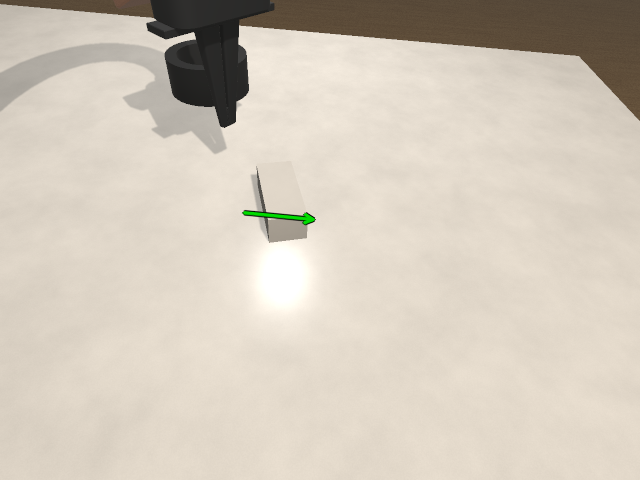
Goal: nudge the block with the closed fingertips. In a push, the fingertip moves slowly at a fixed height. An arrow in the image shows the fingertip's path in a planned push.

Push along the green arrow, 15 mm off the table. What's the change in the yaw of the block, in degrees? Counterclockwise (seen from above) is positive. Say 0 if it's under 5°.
50
